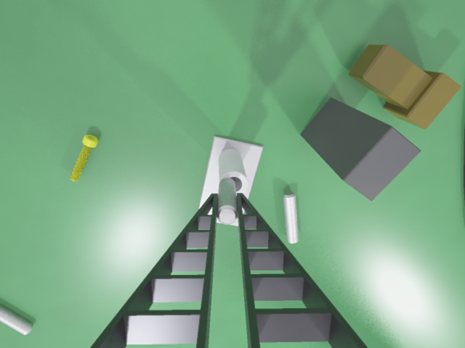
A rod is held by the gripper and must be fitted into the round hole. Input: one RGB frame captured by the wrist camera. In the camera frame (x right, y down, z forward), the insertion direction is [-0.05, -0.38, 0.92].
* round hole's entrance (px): (233, 184)
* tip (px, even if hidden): (227, 184)
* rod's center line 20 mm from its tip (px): (227, 196)
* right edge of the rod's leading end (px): (233, 184)
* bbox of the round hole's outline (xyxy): [225, 176, 242, 192]
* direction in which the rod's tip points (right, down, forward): [-0.02, -0.28, 0.96]
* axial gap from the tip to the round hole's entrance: 1 mm
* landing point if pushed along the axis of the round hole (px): (227, 184)
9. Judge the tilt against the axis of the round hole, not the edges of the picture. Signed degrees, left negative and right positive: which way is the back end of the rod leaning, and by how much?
-2°
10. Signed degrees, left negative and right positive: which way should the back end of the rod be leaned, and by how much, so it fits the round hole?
+2°
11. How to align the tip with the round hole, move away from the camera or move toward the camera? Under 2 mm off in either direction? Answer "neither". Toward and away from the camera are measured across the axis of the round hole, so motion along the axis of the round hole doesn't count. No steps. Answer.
neither
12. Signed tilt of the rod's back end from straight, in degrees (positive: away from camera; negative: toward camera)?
-7°
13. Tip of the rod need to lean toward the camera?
Yes
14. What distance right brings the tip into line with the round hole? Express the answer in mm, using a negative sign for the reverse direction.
4
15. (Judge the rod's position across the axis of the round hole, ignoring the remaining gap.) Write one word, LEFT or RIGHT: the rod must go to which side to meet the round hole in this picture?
RIGHT
